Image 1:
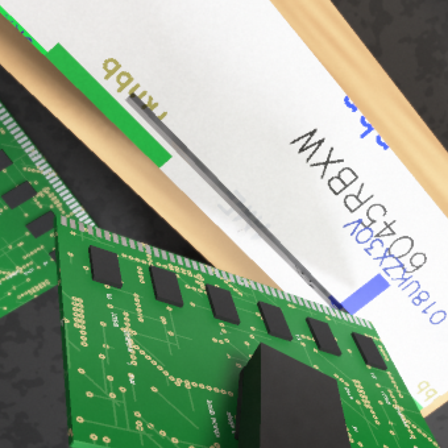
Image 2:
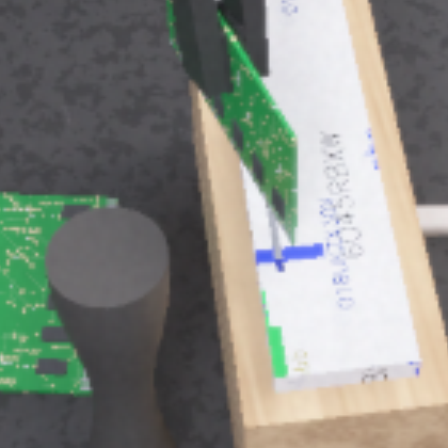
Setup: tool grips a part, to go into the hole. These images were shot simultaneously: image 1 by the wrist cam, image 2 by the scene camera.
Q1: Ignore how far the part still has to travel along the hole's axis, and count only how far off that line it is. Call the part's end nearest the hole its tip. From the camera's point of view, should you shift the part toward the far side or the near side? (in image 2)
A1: The far side
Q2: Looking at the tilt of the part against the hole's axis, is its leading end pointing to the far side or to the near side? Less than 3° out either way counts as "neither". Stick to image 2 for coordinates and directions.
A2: far side
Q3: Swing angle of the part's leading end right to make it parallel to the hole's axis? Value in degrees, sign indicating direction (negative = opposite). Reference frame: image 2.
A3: 0.4
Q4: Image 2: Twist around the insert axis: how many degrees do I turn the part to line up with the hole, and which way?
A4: 20.4°, clockwise
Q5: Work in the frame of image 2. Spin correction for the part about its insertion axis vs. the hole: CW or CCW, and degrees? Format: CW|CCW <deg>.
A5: CW 20.4
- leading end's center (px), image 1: x=228, y=275
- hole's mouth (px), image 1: x=253, y=222
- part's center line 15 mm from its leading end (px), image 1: x=242, y=314
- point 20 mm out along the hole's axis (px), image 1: x=265, y=260
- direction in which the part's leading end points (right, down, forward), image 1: [-0.25, -0.57, 0.78]
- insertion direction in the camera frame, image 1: [-0.16, -0.48, 0.87]
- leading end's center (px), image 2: x=230, y=139
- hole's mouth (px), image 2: x=263, y=163
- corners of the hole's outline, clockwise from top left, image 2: x=243, y=67, x=251, y=66, x=284, y=269, x=276, y=270
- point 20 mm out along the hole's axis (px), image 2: x=262, y=124
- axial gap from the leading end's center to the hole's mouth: 14.0 mm
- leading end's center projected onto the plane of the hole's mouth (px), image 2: x=232, y=166
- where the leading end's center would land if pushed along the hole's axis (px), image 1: x=222, y=248
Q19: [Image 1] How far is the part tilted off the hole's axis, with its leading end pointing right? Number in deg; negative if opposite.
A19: -3.7
